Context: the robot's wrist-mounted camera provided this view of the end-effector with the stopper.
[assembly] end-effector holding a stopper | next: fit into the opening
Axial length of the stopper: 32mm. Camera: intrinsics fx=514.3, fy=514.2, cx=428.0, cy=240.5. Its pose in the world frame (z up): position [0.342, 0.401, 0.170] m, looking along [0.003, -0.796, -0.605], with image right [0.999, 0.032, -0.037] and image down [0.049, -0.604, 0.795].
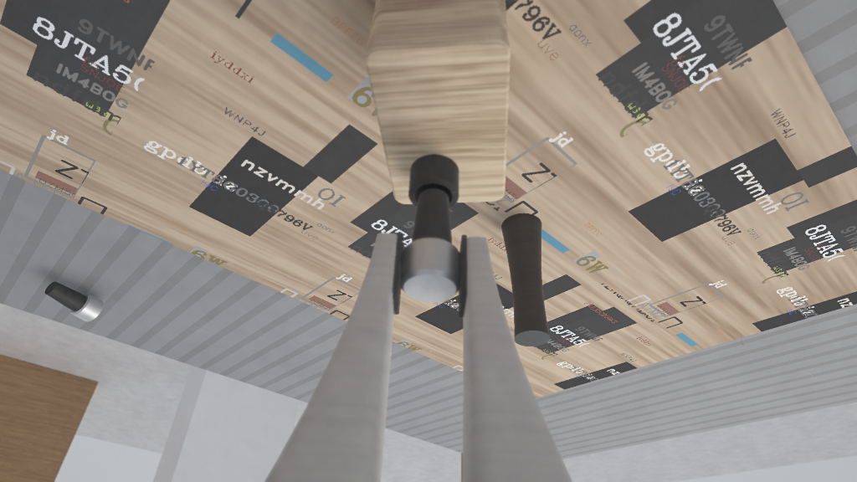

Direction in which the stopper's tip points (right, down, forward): [0.04, -0.80, 0.60]
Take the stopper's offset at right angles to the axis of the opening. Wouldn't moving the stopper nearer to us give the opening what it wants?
No
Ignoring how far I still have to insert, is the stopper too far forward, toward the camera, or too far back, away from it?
It's too far forward.
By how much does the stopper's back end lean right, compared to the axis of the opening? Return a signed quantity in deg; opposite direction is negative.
0
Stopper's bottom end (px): (433, 198)
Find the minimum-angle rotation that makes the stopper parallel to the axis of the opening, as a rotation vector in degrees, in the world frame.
[0, 0, 0]
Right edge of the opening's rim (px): (452, 197)
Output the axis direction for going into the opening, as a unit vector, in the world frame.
[0.00, 0.00, -1.00]
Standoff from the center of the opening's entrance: 1.8 mm
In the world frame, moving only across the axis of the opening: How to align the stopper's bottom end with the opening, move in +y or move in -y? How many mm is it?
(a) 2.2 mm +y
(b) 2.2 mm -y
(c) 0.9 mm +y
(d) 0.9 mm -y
d
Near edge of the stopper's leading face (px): (434, 188)
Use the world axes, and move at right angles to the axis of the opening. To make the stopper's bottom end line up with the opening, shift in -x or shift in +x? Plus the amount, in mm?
0.0 mm
